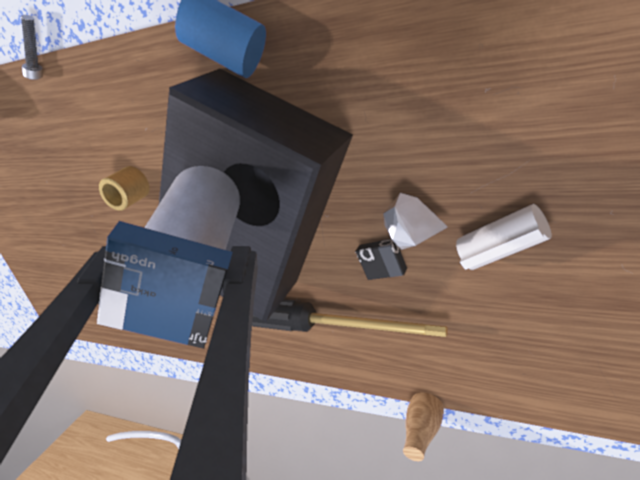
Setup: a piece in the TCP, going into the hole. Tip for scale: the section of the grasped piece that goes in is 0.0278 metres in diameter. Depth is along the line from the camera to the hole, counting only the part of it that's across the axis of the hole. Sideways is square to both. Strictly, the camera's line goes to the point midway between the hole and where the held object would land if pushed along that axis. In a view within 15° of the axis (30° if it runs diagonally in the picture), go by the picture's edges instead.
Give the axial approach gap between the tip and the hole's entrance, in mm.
4.9
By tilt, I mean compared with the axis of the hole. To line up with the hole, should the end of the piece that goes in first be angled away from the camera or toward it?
toward
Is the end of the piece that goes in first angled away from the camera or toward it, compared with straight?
away
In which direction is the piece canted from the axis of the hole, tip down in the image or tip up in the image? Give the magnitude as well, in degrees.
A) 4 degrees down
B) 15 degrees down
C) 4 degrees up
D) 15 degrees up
D
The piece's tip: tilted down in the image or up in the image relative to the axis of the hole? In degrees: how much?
15 degrees up
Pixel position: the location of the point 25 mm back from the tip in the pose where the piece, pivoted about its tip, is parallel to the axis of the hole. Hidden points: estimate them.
(167, 223)
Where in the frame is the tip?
(206, 195)
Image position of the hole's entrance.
(249, 195)
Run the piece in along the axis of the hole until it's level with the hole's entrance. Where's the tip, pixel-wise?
(213, 190)
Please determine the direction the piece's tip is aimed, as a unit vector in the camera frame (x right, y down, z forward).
[0.00, -0.53, 0.85]
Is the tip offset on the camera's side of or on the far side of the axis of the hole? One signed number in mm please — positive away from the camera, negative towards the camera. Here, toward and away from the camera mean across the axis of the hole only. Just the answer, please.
13.9
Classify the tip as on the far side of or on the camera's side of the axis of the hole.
Far side
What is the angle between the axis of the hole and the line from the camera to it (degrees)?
42
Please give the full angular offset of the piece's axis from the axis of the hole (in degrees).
24
